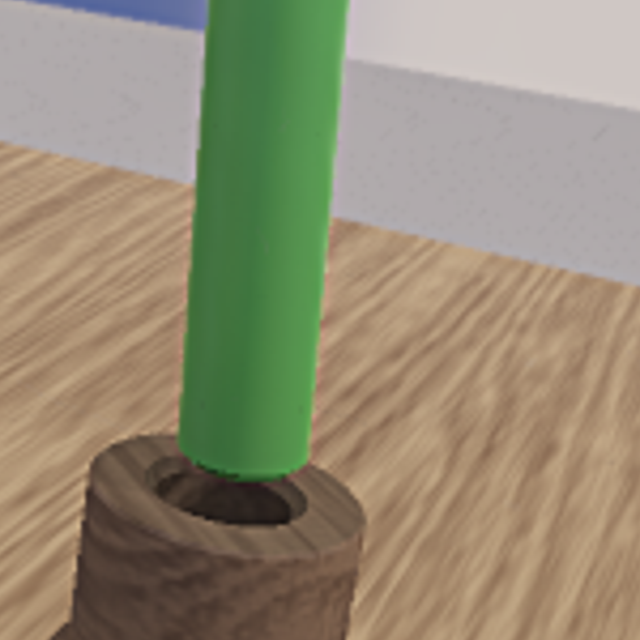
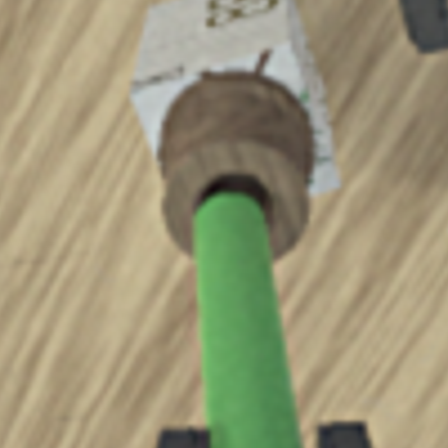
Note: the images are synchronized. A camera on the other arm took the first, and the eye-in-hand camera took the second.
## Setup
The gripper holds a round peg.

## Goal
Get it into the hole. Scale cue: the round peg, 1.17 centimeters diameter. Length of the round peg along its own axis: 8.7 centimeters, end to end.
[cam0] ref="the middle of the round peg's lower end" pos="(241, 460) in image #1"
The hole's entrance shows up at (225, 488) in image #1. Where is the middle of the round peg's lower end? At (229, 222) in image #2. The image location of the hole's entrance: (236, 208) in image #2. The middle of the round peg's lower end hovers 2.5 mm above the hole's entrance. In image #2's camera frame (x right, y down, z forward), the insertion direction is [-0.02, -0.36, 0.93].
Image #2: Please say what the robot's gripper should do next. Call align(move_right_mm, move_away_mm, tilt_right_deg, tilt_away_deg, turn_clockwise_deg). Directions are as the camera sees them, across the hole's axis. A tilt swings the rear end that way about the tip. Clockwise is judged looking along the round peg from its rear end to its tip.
align(1.2, -1.1, -4, 0, 0)
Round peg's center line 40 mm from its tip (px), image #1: (275, 34)
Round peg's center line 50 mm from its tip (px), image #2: (251, 416)
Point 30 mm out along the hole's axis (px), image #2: (235, 310)
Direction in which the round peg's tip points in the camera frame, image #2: [-0.09, -0.35, 0.93]
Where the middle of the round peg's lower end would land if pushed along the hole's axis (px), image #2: (229, 214)
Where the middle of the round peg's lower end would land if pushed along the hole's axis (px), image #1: (237, 485)
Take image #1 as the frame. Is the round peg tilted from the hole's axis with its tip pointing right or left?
Right
